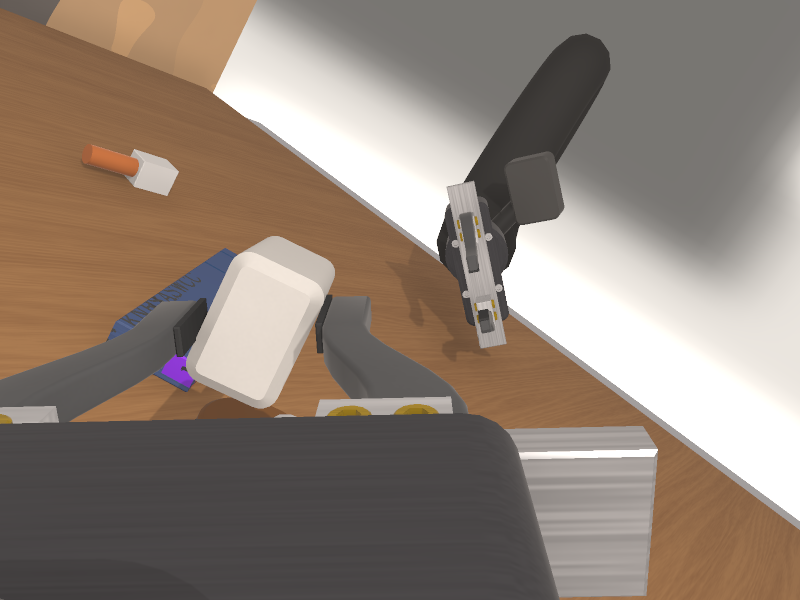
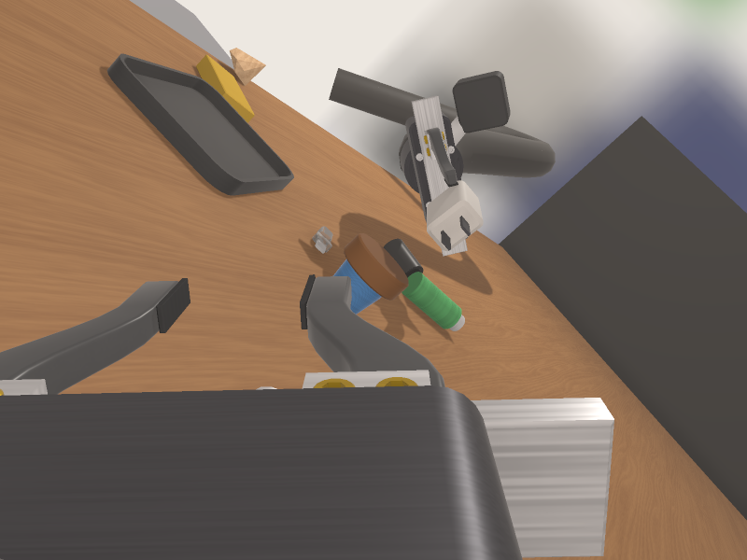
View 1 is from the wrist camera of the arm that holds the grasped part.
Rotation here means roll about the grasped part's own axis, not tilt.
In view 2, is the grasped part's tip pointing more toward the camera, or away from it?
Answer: Toward
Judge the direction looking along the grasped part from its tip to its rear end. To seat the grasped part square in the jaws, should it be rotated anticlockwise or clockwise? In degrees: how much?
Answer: Clockwise, 28°
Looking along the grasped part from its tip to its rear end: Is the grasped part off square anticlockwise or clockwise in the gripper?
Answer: Anticlockwise
